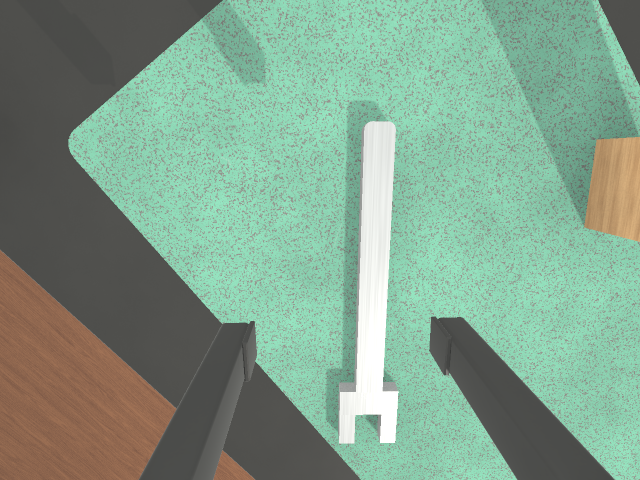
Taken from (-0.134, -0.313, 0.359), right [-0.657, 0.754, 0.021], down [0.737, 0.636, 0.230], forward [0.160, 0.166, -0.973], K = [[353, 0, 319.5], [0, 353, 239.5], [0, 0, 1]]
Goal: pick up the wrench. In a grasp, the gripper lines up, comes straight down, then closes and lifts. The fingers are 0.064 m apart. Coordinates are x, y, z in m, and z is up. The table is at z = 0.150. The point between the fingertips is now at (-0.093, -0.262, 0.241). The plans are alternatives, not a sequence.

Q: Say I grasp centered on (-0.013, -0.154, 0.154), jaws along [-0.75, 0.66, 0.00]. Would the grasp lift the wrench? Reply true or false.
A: false

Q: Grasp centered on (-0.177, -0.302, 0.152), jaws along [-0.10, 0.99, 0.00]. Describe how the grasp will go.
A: A finger catches its edge, and pushes it aside.

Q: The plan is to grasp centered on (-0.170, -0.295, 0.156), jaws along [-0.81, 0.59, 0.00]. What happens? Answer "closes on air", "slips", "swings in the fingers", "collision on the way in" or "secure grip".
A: swings in the fingers

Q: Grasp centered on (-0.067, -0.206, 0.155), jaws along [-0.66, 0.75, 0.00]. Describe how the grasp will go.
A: It's held firmly, and lifts cleanly.

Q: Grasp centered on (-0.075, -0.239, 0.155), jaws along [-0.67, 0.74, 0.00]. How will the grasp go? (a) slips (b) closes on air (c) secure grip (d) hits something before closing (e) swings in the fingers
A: c
